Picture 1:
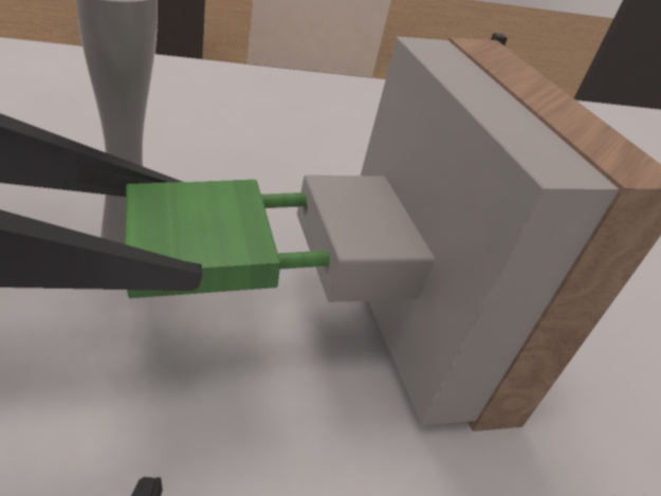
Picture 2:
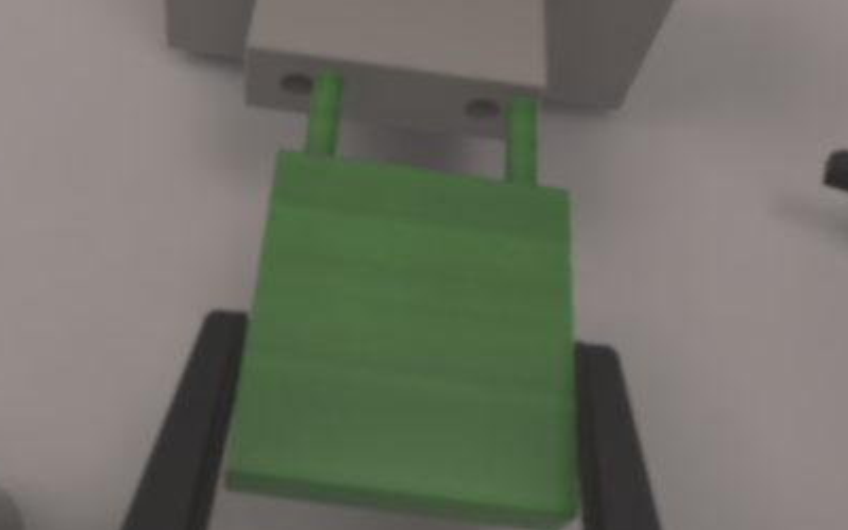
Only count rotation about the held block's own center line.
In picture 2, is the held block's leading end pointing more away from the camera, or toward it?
Away

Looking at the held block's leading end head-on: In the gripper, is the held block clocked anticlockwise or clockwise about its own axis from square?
Anticlockwise

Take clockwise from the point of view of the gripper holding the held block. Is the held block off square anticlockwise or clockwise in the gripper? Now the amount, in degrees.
Clockwise, 7 degrees

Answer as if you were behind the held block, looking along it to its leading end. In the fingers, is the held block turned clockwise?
Yes

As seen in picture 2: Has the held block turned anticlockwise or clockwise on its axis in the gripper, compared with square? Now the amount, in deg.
Clockwise, 7 degrees
